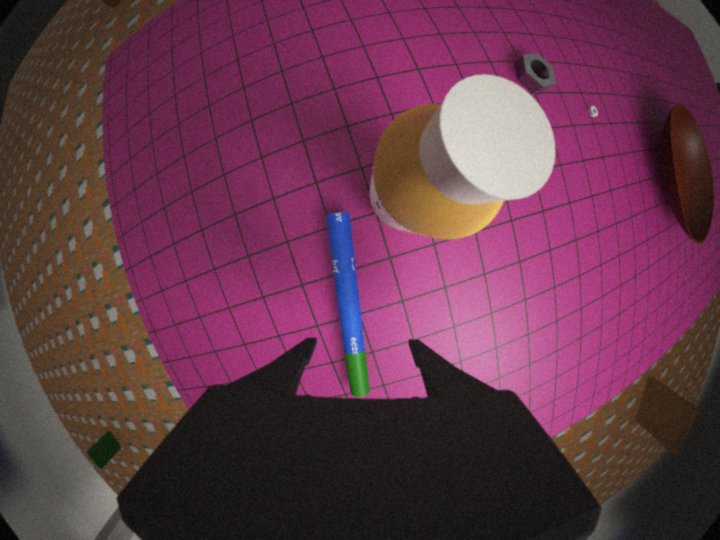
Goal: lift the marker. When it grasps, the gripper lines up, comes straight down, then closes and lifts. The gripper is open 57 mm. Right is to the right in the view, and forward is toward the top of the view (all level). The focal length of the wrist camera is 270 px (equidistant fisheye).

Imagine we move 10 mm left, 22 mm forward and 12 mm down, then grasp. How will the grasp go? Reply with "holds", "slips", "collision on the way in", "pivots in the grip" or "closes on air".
closes on air

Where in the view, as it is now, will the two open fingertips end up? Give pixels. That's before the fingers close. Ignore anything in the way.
(303, 301) and (392, 303)
